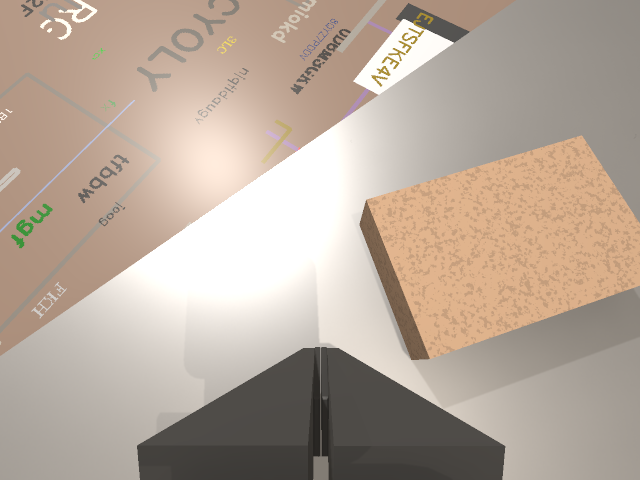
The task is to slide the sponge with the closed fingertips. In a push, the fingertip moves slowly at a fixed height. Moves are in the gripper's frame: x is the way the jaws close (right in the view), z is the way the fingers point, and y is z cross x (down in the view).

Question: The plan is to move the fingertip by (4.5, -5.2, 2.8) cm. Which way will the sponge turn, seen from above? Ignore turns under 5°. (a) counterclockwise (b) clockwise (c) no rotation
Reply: b

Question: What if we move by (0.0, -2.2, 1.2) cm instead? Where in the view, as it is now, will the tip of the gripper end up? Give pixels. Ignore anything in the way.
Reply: (320, 299)

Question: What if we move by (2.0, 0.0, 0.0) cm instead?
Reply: (377, 370)

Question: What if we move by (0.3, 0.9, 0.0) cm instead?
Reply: (328, 394)
